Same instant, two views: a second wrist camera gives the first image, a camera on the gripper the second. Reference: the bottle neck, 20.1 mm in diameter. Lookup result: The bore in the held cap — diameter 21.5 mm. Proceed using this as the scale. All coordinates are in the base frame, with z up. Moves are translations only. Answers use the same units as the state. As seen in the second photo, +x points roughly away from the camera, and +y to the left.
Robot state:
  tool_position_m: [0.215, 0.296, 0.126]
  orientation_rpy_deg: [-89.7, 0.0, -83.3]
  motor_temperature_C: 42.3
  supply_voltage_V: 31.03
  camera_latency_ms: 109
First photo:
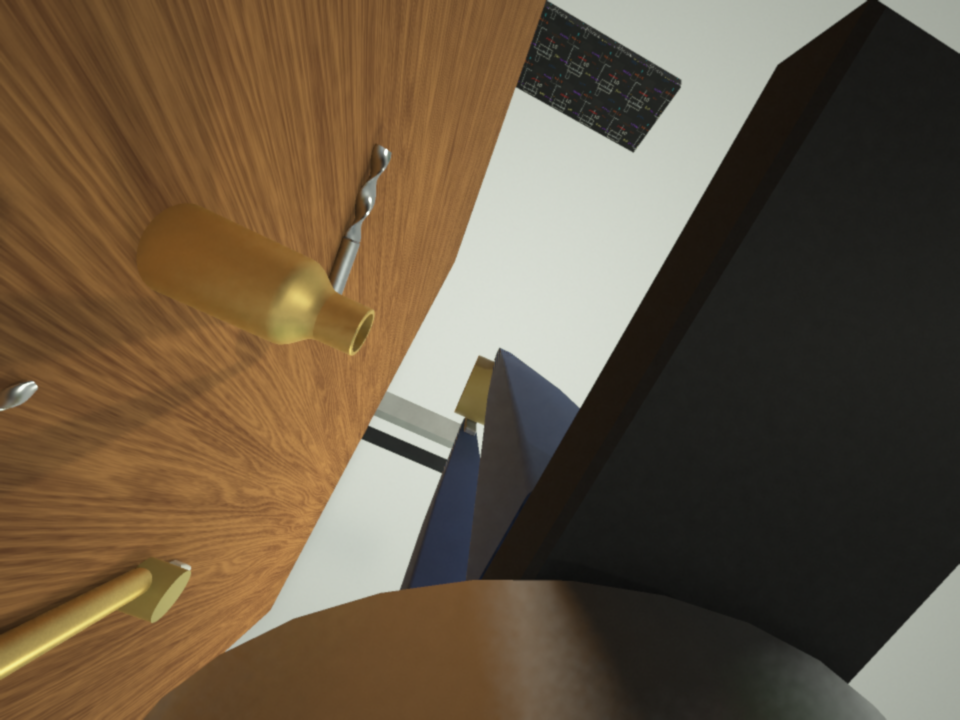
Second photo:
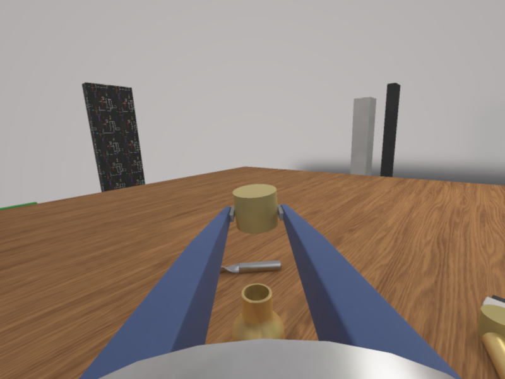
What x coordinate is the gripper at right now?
0.215 m
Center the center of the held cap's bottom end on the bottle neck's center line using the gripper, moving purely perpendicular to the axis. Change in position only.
[-0.004, 0.002, 0.000]
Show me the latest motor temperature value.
42.3 C
